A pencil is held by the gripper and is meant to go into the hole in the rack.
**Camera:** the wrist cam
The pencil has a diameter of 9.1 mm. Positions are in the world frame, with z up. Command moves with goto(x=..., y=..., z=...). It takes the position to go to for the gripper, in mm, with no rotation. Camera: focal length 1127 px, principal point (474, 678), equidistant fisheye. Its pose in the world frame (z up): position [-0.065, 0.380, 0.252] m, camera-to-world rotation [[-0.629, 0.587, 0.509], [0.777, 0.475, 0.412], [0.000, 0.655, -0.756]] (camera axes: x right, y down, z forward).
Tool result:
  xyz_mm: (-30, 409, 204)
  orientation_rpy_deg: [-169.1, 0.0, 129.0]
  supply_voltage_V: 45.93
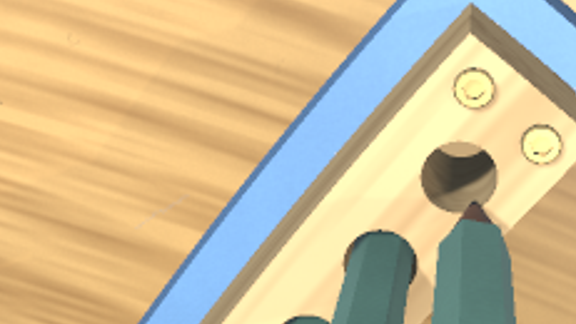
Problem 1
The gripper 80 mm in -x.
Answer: goto(x=-110, y=409, z=204)
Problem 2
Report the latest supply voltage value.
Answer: 45.93 V
